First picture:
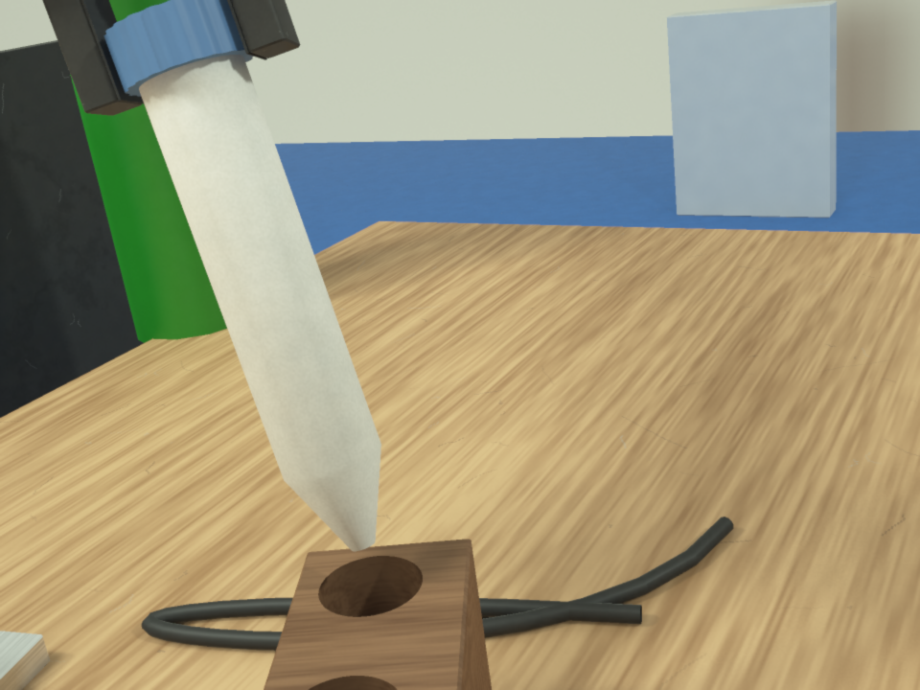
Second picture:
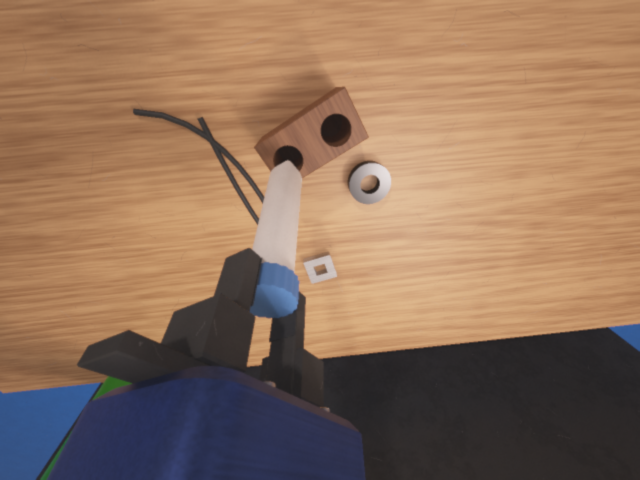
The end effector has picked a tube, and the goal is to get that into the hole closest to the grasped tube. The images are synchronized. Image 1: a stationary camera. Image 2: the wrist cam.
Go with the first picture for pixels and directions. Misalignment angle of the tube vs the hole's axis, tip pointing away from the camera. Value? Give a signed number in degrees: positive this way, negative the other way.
-14

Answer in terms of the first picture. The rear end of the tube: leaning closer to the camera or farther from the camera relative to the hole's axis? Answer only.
Farther

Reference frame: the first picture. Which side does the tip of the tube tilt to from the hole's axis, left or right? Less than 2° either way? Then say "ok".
Right
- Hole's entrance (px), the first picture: (370, 585)
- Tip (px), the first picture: (363, 545)
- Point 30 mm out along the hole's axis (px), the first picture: (351, 477)
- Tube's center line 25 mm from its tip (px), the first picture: (328, 449)
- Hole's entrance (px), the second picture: (288, 160)
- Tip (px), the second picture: (288, 164)
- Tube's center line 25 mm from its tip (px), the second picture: (285, 181)
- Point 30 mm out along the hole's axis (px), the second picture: (287, 169)
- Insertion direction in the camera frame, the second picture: [-0.07, -0.48, 0.87]
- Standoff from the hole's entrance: 11 mm
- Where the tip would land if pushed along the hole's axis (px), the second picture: (288, 160)
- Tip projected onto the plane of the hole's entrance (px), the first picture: (370, 585)
